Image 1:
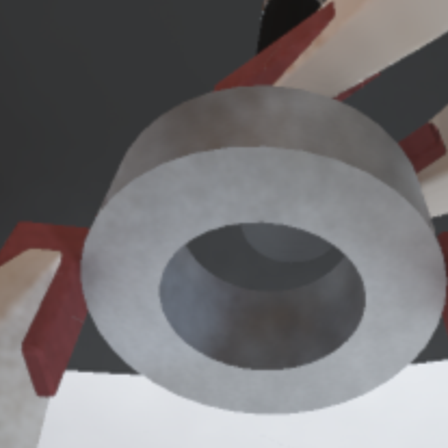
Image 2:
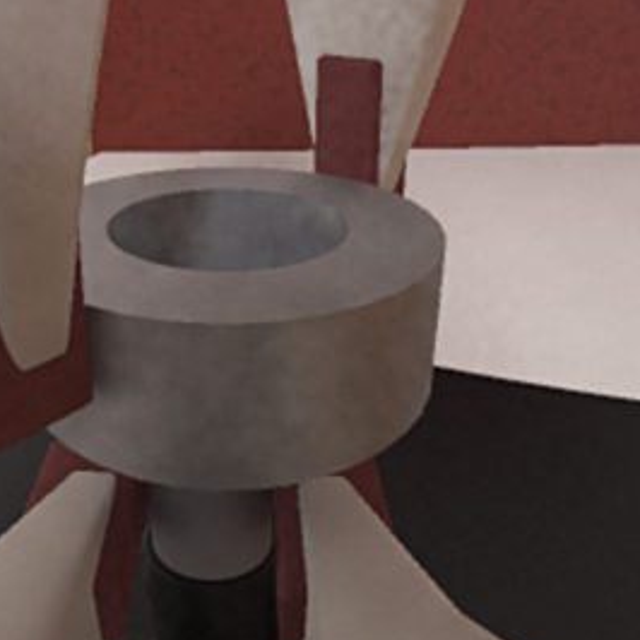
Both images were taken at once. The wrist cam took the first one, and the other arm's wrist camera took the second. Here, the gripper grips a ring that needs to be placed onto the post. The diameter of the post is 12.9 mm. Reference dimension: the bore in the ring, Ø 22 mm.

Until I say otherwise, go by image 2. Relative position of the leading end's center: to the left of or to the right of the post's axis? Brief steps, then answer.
Leading end at (228, 364), post at (207, 383)
Gap along the axis ≈ 0.8 mm
Pushed straight on, it lands at (228, 370)
Its miss has a component of 21.0 px to the right
Scale that way ≈ 10.34 px/mm
Offset = 21.0 / 10.34 = 2.0 mm
So: right
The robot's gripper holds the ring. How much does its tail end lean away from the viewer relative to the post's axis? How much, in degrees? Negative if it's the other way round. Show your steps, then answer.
If it were straight, the ring would be seen about 59° from end-on
It's seen about 59° from end-on
Its tail end leans 59 - 59 = 0°
So: 0
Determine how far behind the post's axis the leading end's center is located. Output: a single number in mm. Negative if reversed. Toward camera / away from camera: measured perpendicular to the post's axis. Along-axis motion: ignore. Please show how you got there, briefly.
Image 2: leading end at (228, 364), post at (207, 383)
Image 1: leading end at (266, 226), post at (292, 223)
Let g be the gap along the axis, d the offset away from image 2's camera, and s the offset to the right in image 2
s ≈ 2.0 mm
In image 2 it looks 1.9 mm out along the axis: 0.85 g + 0.53 d - 0.01 s = 1.9
In image 1 it looks -3.2 mm across the axis (right is positive): -0.76 d - 0.65 s = -3.2
Solving: g = 0.7 mm, d = 2.5 mm
So: +2.5
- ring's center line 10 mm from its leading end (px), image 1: (263, 276)
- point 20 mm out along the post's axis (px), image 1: (291, 332)
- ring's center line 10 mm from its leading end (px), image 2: (227, 271)
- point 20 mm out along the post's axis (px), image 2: (204, 184)
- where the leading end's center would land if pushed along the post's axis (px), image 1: (267, 223)
